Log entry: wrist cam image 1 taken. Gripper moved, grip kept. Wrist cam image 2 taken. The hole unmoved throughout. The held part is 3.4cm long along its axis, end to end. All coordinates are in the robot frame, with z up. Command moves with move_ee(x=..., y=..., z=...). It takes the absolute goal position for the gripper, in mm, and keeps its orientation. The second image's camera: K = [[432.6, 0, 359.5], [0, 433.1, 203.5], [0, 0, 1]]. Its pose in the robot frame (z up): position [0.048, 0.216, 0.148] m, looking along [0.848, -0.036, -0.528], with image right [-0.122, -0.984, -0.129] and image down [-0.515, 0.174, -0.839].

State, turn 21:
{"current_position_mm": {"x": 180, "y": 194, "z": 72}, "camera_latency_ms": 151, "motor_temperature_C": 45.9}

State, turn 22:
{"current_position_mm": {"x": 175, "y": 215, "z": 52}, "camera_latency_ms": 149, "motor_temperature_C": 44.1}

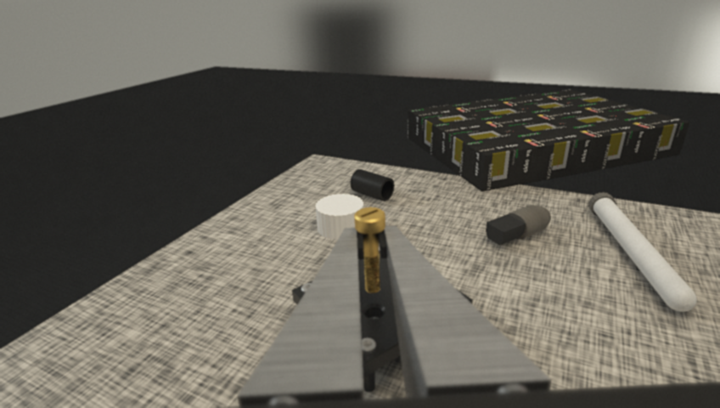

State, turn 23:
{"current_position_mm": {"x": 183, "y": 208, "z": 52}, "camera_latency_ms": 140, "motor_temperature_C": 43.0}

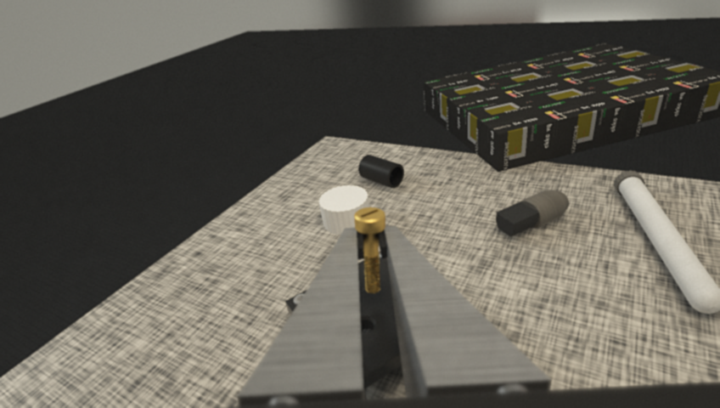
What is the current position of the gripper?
{"x": 183, "y": 208, "z": 52}
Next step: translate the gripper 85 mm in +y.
move_ee(x=183, y=293, z=52)
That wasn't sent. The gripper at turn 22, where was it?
{"x": 175, "y": 215, "z": 52}
